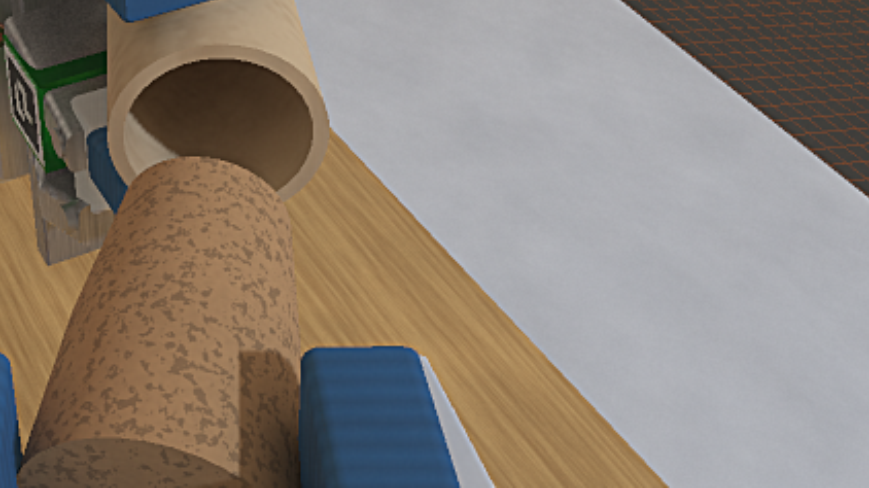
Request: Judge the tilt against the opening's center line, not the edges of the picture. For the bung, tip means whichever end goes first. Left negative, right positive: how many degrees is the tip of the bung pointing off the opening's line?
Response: 12°
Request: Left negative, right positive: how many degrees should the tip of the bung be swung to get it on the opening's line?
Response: -12°
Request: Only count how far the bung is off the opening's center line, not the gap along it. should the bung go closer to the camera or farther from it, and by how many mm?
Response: farther from the camera, 1.4 mm
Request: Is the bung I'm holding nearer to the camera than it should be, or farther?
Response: It's nearer than it should be.
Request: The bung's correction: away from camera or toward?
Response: Away from the camera.
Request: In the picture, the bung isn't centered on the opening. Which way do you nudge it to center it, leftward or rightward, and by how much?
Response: Rightward, 2.5 mm
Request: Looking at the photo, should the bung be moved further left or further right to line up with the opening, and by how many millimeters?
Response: Further right, 2.5 mm
